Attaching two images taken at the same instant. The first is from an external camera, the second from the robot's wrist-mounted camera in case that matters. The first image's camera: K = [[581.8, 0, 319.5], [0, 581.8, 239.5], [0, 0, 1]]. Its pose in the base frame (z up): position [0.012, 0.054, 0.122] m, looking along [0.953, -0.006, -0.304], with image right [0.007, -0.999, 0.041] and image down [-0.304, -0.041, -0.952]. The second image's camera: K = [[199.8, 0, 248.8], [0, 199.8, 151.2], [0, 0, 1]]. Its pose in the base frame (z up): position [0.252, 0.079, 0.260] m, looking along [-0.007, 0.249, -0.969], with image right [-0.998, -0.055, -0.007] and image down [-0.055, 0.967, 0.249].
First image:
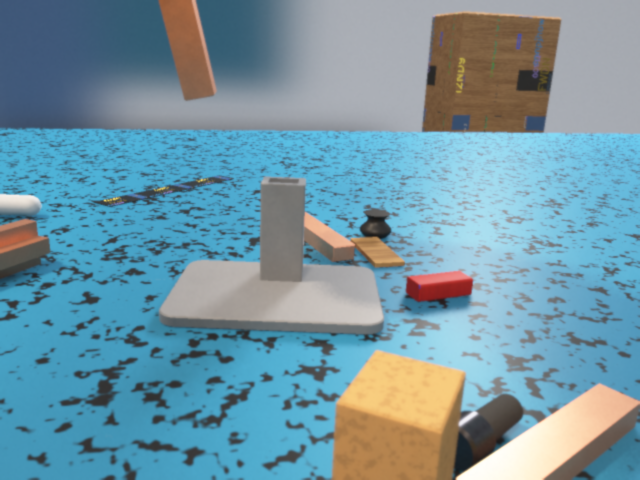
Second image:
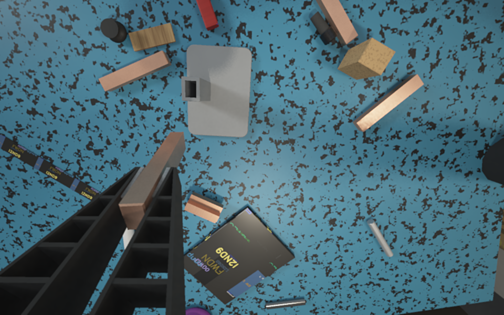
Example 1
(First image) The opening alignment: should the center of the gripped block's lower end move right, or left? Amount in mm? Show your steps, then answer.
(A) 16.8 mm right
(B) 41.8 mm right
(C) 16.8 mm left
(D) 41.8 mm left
Tip at (201, 96), opening at (283, 180)
Gap along the axis ≈ 40.9 mm
Pushed straight in, it lands at (202, 177)
Its miss has a component of 81.1 px left
Scale that way ≈ 1.94 px/mm
Offset = 81.1 / 1.94 = 41.8 mm
So: B
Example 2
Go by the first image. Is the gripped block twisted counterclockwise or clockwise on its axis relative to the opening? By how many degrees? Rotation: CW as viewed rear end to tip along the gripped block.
counterclockwise, 3 degrees
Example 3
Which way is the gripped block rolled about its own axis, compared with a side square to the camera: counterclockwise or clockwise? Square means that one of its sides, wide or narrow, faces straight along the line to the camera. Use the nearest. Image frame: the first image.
clockwise
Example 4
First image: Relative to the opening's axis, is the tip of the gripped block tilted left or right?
right
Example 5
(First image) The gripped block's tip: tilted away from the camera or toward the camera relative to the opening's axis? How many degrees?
away, 5 degrees
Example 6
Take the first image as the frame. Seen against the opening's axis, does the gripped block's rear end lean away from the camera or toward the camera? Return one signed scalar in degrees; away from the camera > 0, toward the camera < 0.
-5
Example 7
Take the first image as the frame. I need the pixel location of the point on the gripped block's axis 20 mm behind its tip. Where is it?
(190, 55)
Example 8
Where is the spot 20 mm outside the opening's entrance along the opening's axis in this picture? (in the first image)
(284, 142)
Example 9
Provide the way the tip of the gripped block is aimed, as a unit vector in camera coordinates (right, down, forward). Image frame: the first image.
[0.16, 0.90, 0.40]
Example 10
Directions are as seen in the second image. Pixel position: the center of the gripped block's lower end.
(178, 140)
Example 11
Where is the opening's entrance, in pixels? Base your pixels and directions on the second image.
(190, 89)
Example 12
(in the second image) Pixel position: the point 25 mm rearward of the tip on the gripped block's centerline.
(170, 154)
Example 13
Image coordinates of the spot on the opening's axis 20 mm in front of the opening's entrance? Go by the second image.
(184, 87)
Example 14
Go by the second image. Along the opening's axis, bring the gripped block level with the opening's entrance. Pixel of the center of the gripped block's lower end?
(192, 132)
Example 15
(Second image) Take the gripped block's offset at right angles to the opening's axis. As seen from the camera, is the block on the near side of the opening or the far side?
far
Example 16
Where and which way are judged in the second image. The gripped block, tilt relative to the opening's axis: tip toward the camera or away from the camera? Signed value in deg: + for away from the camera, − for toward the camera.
4
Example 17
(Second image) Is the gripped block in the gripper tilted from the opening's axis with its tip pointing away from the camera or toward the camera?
away
